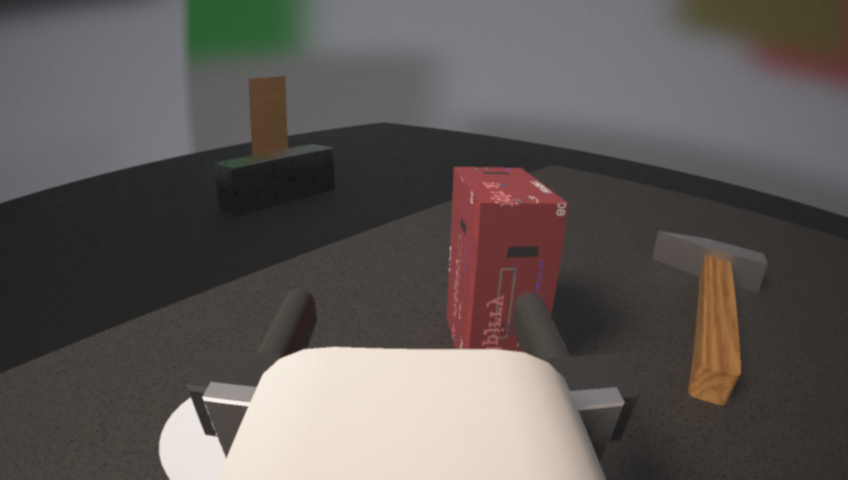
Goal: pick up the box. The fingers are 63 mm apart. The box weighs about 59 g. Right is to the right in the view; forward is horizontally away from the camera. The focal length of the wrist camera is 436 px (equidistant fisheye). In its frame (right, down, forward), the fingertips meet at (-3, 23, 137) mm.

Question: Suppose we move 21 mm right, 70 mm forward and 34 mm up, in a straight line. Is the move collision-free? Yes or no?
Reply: No

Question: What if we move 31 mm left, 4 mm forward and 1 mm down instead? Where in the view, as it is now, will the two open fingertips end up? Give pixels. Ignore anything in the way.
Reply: (234, 299) and (415, 306)

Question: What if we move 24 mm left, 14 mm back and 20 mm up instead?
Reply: (221, 267) and (441, 273)
